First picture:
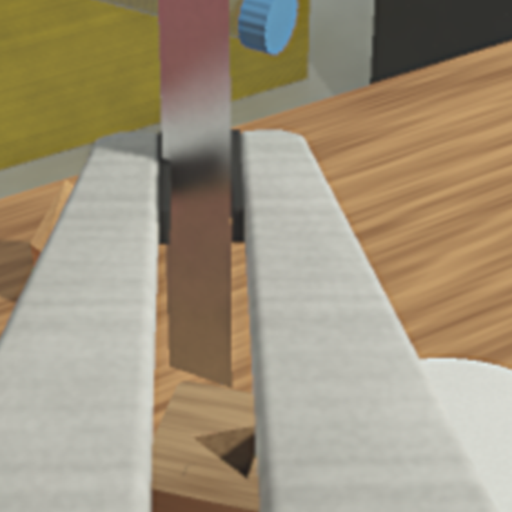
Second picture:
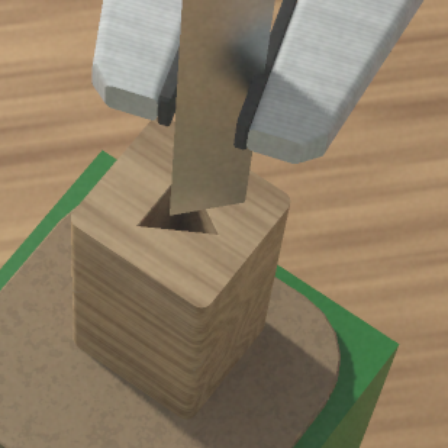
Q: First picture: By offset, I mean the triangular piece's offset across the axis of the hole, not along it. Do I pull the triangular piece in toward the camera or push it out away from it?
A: Pull it in toward the camera, 2.2 mm.

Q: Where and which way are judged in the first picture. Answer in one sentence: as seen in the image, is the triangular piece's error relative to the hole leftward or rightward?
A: Its error is leftward.

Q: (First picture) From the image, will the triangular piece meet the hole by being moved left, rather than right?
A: No

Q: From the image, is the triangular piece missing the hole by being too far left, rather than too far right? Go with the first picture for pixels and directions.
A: Yes

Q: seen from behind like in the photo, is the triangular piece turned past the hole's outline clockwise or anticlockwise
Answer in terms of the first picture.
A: anticlockwise

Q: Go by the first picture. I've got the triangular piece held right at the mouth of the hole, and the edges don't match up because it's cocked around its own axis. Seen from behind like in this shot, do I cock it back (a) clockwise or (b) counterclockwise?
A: a

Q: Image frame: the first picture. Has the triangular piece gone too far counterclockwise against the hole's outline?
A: Yes

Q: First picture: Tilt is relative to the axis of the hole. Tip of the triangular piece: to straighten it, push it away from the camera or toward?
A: Away
